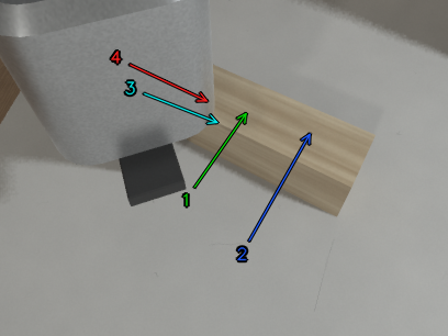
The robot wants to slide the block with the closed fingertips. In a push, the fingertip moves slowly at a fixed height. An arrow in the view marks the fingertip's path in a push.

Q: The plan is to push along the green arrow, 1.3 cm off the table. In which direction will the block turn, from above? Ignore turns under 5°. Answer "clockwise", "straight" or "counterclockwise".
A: clockwise

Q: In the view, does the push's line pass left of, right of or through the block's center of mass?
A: Left of it
